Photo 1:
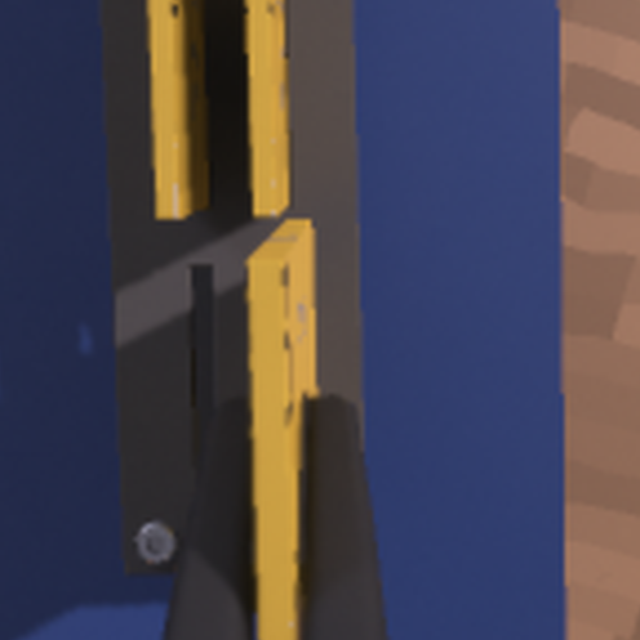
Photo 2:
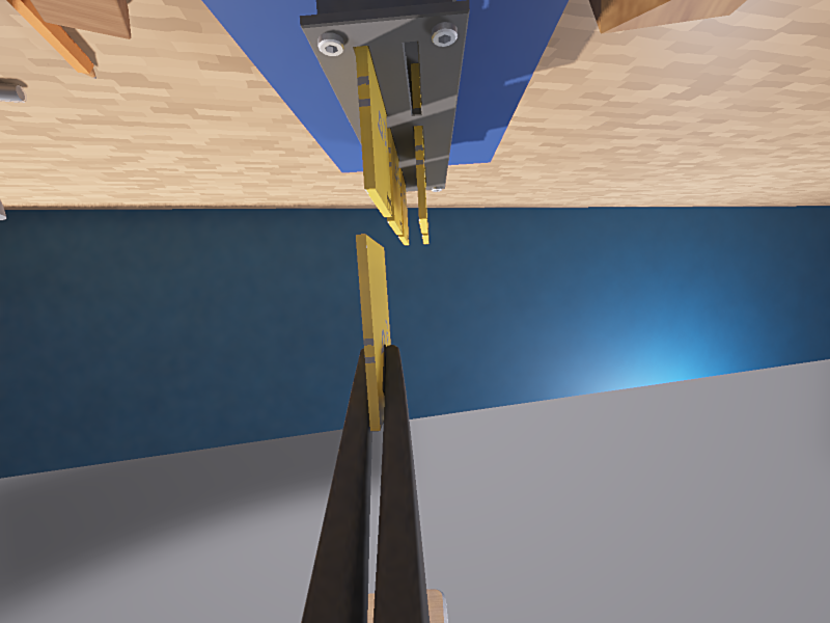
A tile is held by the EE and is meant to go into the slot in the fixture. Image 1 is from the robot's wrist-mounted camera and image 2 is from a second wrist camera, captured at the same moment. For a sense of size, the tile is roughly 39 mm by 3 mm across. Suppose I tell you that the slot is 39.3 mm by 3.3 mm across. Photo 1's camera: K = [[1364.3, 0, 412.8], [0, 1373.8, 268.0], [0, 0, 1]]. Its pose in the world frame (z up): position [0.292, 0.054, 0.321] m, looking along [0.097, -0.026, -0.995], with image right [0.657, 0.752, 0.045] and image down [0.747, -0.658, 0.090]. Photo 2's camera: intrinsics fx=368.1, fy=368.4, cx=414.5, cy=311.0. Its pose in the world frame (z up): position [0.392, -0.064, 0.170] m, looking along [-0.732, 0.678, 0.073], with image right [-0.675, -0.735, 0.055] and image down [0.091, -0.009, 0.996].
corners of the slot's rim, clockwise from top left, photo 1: (189, 267), (211, 266), (220, 518), (198, 519)
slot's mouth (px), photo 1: (204, 394)
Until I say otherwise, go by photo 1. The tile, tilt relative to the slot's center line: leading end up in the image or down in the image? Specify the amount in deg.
0.0°
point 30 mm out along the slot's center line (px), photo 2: (419, 187)
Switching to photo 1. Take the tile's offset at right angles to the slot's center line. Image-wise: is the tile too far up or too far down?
Too far up
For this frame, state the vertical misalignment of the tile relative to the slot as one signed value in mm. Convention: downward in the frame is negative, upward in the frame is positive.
+9.8 mm
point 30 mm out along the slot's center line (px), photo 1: (180, 435)
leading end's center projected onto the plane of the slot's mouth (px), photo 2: (363, 105)
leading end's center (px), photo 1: (304, 379)
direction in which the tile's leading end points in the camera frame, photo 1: [-0.03, -0.09, 1.00]
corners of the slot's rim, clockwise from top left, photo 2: (403, 43), (417, 42), (421, 115), (412, 115)
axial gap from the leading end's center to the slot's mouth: 44.3 mm
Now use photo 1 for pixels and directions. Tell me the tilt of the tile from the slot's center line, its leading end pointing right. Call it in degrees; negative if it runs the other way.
+0.6
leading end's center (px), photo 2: (371, 242)
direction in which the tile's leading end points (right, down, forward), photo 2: [-0.06, -1.00, -0.07]
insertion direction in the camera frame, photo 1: [-0.04, -0.09, 0.99]
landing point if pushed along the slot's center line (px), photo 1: (314, 330)
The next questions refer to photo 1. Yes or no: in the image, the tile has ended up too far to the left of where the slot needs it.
No
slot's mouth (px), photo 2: (414, 85)
